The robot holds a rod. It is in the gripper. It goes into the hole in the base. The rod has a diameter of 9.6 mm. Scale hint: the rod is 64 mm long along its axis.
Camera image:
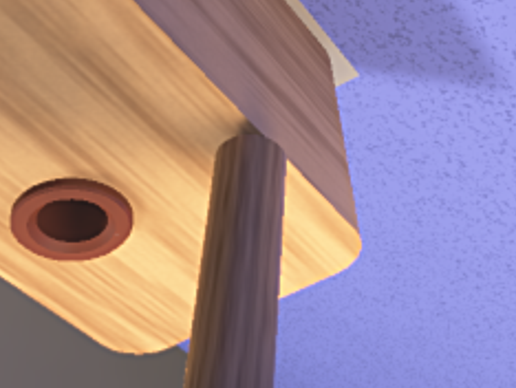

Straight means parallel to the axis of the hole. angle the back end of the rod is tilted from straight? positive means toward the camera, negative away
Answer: +2°

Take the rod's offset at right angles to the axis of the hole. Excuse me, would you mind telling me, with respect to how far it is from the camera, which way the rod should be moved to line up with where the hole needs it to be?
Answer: Farther from the camera

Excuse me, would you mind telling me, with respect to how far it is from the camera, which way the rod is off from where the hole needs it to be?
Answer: Too near the camera

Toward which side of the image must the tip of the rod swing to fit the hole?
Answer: Left

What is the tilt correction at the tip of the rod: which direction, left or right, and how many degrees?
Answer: Left, 7°
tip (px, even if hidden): x=251, y=156
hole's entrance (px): x=71, y=226
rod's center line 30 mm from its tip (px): x=232, y=355
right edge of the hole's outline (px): x=107, y=226
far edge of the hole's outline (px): x=73, y=248
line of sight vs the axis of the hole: 52°
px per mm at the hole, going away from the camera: 4.5
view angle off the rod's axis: 46°

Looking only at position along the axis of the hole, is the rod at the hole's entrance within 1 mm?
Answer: yes
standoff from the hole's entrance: 0.07 cm
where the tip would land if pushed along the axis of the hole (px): x=251, y=153
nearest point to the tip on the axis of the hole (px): x=71, y=231
